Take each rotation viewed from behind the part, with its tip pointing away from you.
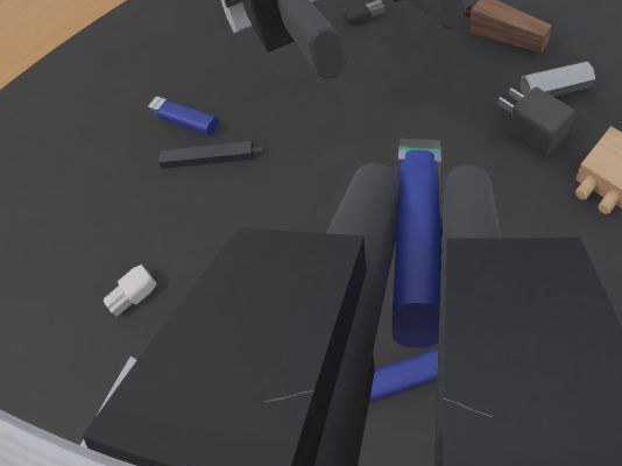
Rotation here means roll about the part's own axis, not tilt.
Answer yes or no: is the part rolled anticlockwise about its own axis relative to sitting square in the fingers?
no

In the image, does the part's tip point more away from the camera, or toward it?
away
